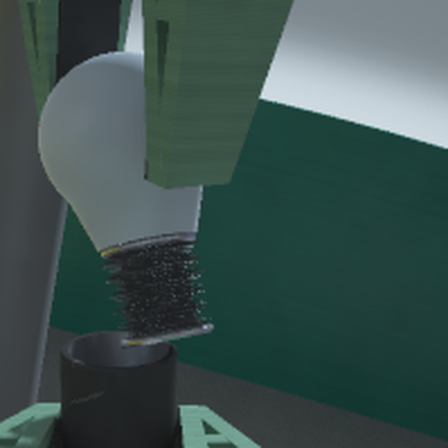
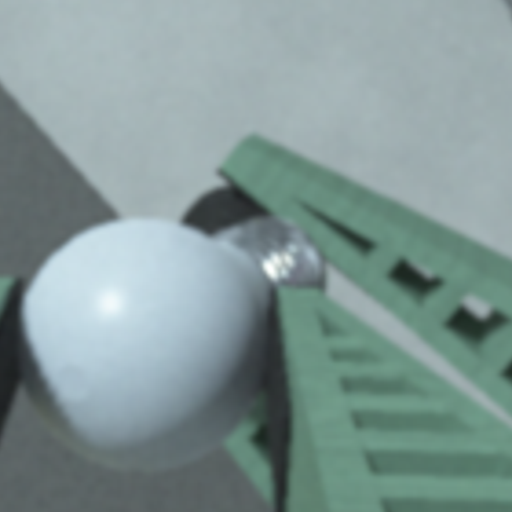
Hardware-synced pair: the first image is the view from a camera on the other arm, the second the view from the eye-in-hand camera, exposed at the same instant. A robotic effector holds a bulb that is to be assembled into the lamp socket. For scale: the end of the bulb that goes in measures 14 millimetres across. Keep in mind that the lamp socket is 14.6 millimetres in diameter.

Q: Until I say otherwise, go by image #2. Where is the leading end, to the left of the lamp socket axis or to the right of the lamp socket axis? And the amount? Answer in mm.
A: right, 5.2 mm
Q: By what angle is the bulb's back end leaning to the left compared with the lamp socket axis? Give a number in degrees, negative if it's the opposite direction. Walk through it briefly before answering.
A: Leading end at (275, 273)
30 mm back along its center line: (140, 346)
If it were straight, that would be at (253, 363)
The difference has a component of 113.5 px to the left
At about 10.4 px/mm, that's 113.5 / 10.4 = 10.9 mm
Its back end leans asin(10.9 / 30) = 21° that way, so its leading end points to the right
=> 21
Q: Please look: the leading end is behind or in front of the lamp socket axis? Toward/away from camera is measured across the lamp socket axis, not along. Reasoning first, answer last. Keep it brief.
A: Image #2: leading end at (275, 273), lamp socket at (221, 296)
Image #1: leading end at (167, 339), lamp socket at (118, 348)
Let g be the gap along the axis, d the offset away from image #2's camera, and s the offset to the right in image #2
s ≈ 5.2 mm
In image #2 it looks -4.6 mm out along the axis: 0.32 g + 0.95 d - 0.05 s = -4.6
In image #1 it looks 1.3 mm out along the axis: 0.94 g - 0.11 d - 0.32 s = 1.3
Solving: g = 2.5 mm, d = -5.4 mm
=> in front
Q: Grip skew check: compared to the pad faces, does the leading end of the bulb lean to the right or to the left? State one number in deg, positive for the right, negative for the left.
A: 28
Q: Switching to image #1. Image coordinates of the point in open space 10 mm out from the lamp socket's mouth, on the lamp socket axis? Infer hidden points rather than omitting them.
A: (118, 282)
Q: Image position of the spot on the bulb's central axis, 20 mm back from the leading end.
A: (139, 201)
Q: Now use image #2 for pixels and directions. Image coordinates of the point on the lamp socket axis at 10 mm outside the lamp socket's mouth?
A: (212, 323)
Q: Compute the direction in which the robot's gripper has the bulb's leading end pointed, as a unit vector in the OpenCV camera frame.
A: [0.51, -0.28, 0.81]
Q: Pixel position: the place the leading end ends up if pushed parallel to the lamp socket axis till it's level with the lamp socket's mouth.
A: (276, 267)
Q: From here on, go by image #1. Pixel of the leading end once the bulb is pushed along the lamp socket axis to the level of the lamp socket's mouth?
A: (166, 356)
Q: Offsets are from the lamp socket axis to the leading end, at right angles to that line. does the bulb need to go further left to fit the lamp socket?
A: yes
